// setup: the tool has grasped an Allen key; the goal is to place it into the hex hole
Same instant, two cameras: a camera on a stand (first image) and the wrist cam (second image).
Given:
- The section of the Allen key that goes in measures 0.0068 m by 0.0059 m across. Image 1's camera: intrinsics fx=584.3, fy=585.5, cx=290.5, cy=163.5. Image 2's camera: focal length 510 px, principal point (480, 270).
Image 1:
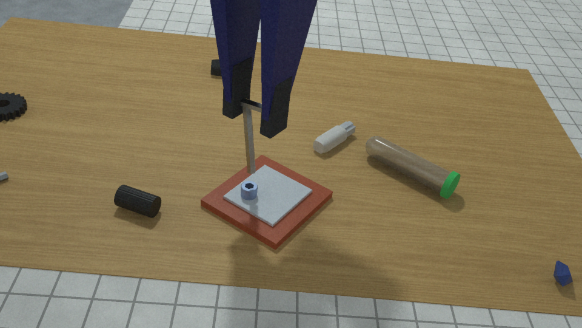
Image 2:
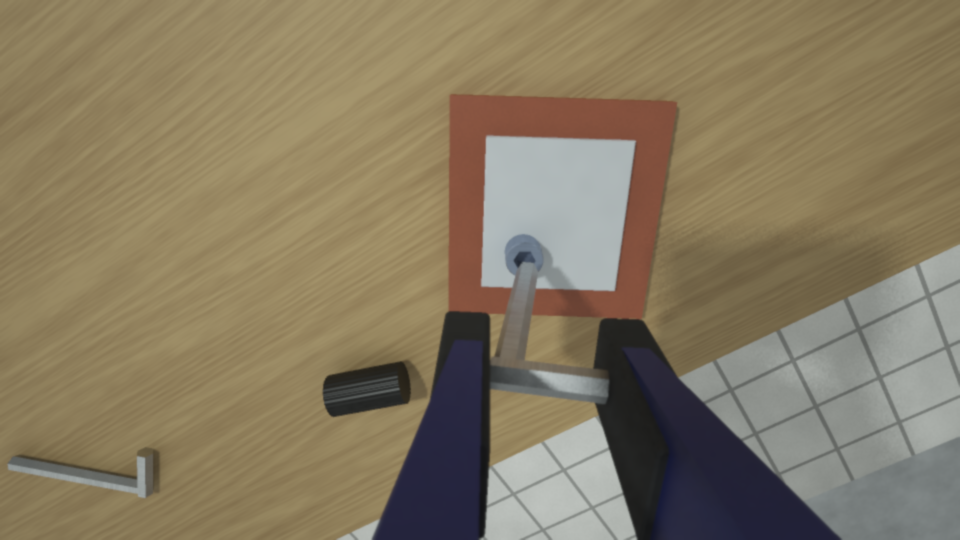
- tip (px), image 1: (251, 172)
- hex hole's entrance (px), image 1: (249, 185)
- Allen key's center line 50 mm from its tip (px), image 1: (247, 114)
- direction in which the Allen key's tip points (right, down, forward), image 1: [0.02, 0.84, 0.54]
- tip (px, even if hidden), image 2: (527, 270)
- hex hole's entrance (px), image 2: (524, 260)
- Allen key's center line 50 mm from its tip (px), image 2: (510, 352)
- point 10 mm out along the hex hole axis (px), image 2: (526, 271)
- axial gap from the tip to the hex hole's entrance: 12.9 mm
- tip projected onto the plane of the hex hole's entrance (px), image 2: (524, 256)
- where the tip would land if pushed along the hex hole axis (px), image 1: (250, 185)

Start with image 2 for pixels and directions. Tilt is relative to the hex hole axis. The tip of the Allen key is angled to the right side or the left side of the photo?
It is angled to the right side.

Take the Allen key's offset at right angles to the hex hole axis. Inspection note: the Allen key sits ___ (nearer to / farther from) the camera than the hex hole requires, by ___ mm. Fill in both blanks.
Nearer to, 1.5 mm

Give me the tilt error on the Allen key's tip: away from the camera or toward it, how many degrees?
Away from the camera, 2°

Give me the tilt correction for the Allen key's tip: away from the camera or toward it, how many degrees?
Toward the camera, 2°

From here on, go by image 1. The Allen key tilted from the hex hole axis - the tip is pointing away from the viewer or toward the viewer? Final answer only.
toward

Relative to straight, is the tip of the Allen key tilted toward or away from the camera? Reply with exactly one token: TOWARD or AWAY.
TOWARD
